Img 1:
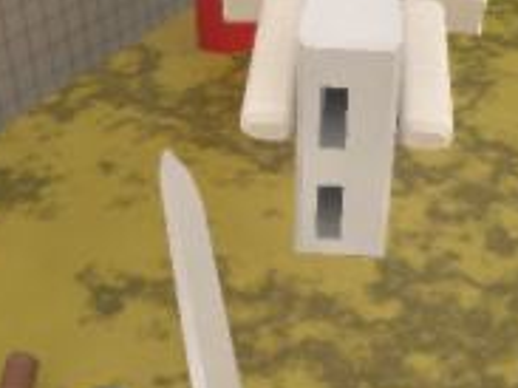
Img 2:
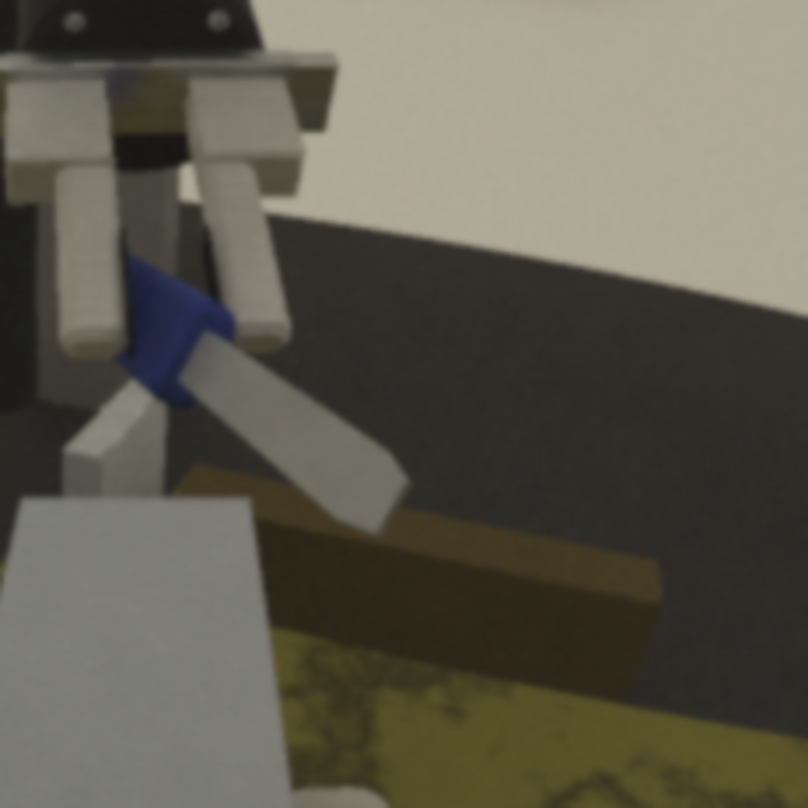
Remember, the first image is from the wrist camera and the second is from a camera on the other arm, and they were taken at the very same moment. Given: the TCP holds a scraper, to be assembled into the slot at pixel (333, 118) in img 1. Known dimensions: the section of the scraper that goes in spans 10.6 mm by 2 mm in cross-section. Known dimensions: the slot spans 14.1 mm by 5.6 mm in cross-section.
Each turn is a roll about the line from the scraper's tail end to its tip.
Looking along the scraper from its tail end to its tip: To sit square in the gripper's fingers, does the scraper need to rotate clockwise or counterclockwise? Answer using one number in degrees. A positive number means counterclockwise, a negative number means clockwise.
-31
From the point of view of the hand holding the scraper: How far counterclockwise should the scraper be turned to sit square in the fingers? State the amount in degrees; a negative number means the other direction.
-31
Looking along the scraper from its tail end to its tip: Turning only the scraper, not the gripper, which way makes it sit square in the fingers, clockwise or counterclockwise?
clockwise
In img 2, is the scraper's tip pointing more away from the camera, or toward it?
toward
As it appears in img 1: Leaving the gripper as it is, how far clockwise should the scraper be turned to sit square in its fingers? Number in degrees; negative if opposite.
+31
